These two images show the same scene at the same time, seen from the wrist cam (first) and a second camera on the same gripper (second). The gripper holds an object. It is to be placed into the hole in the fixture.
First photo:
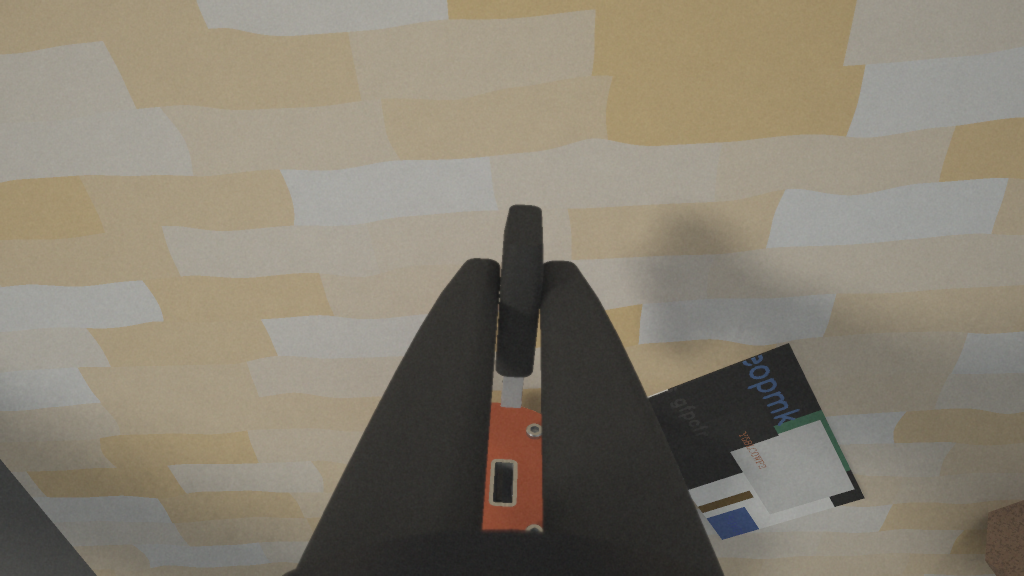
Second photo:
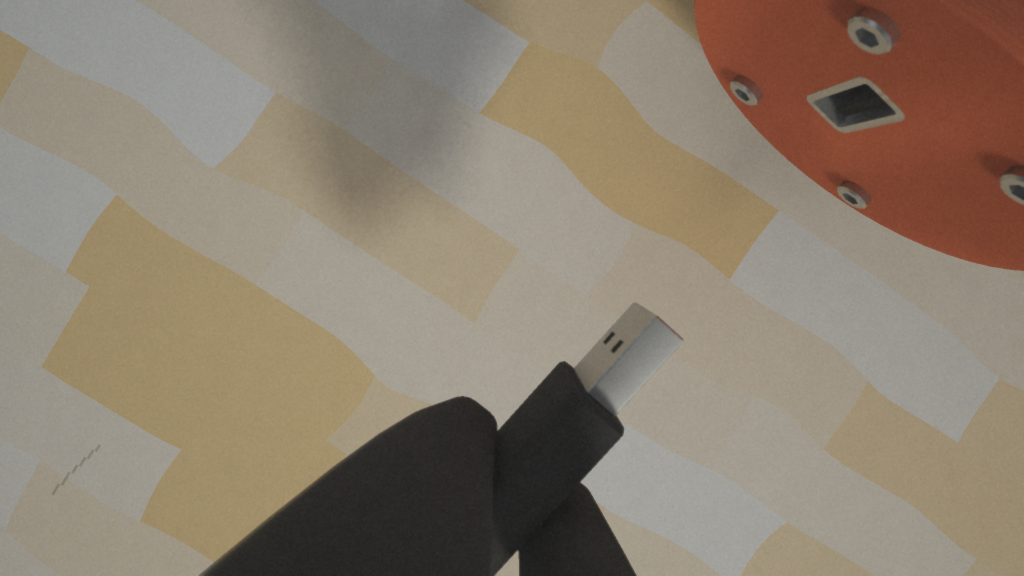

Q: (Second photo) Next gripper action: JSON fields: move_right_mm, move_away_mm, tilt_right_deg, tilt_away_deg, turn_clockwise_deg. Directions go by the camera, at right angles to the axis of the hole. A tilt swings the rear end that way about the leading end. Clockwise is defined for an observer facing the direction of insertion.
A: {"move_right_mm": 0.0, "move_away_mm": 0.0, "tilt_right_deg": 0, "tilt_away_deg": 0, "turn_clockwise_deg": 0}
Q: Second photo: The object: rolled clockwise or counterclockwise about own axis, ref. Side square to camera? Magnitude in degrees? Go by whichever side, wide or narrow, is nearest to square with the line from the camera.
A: Clockwise, 17°
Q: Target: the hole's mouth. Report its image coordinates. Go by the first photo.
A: [503, 482]
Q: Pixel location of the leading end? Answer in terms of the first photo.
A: [511, 388]
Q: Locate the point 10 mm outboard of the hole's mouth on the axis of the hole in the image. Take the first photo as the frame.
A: [505, 456]
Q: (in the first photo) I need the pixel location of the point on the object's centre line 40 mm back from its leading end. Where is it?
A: [523, 240]
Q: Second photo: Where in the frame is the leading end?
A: [658, 319]
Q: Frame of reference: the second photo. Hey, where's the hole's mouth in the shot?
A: [851, 106]
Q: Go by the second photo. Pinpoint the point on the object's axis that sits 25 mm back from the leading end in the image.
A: [521, 469]
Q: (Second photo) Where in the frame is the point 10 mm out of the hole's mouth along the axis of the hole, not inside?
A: [793, 170]
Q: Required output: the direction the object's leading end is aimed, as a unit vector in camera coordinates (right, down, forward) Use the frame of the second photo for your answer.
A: [0.66, -0.75, -0.06]
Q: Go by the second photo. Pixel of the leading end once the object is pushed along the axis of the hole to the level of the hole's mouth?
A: [851, 106]
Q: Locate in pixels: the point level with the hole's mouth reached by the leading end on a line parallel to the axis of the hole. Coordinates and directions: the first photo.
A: [503, 482]
